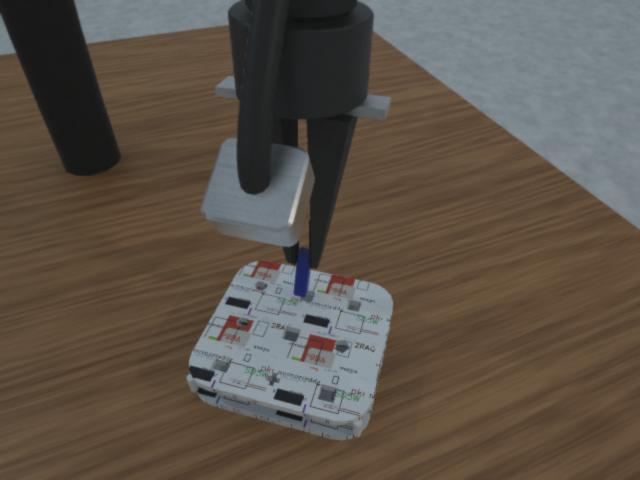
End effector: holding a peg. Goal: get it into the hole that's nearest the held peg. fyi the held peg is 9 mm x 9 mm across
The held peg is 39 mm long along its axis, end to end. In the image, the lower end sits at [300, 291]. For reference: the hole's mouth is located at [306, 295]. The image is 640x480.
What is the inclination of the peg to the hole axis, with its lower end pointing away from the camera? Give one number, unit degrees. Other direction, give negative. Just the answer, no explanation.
-0.9

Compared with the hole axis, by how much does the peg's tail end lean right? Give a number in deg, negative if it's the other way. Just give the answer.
6.3

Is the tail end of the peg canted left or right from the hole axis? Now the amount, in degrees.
Right, 6.3°

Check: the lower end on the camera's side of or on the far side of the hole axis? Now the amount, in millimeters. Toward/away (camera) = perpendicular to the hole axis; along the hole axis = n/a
Camera's side, 0.4 mm

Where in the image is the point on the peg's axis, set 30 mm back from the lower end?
[304, 262]

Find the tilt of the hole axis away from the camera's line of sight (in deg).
40.0°

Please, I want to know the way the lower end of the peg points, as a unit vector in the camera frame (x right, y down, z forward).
[-0.11, 0.75, 0.65]

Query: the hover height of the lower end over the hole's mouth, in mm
4.6 mm

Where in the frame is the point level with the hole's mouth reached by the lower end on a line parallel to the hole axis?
[301, 296]

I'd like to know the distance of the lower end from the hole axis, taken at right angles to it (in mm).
4.2 mm
